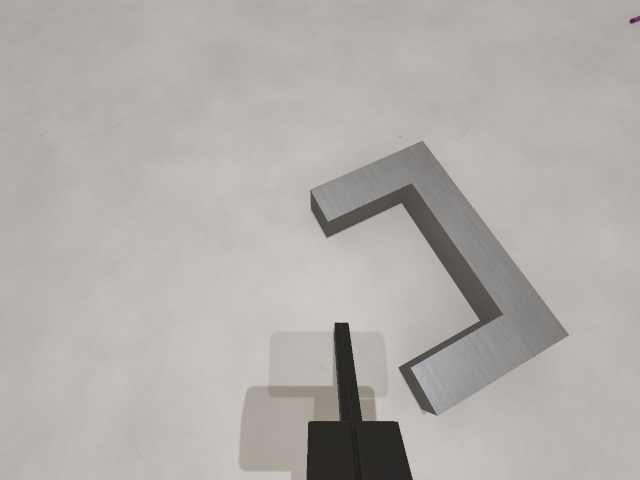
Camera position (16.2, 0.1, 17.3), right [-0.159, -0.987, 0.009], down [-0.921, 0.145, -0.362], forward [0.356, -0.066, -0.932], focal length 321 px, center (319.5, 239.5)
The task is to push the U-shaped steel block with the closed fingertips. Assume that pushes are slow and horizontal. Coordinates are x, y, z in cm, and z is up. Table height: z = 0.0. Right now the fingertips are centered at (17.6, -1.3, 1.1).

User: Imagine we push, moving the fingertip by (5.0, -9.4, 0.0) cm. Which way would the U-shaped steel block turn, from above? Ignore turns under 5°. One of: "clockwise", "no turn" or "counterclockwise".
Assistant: no turn
